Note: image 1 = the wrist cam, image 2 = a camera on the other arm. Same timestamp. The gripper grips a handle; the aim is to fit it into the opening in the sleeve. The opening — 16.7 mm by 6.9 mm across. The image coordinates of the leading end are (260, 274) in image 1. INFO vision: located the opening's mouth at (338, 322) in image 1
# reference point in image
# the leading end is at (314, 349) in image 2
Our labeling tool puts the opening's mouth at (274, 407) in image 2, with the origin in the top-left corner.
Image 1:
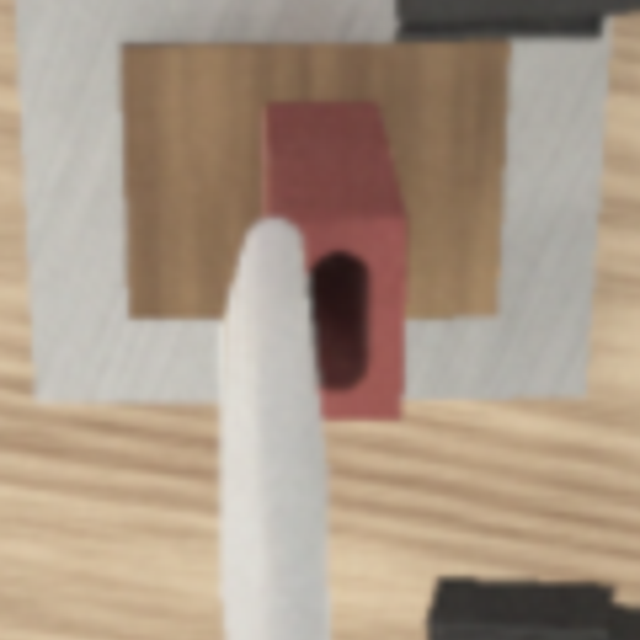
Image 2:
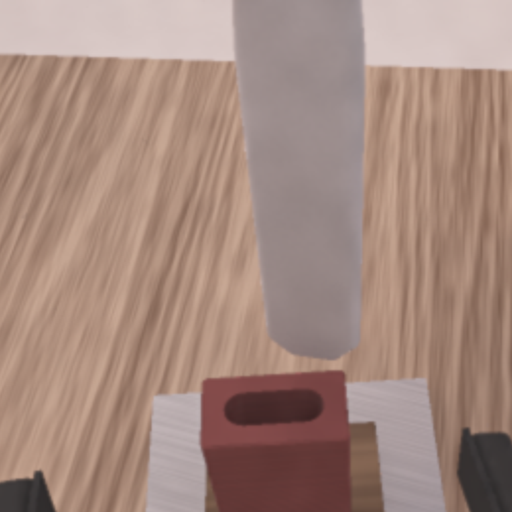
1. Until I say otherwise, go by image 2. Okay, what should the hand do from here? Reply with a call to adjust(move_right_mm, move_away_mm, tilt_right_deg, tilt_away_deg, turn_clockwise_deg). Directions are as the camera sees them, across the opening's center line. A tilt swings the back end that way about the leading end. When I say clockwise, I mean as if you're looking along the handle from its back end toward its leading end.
adjust(-7.7, -8.1, -1, 0, -15)
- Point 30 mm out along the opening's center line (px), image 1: (355, 454)
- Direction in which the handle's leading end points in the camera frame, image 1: [-0.04, -0.35, 0.94]
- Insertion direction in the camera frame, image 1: [-0.03, -0.36, 0.93]
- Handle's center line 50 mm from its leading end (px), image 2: (300, 74)
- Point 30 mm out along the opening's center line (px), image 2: (255, 275)
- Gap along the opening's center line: 3.9 mm
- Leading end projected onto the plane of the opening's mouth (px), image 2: (315, 364)
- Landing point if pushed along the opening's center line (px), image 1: (260, 260)
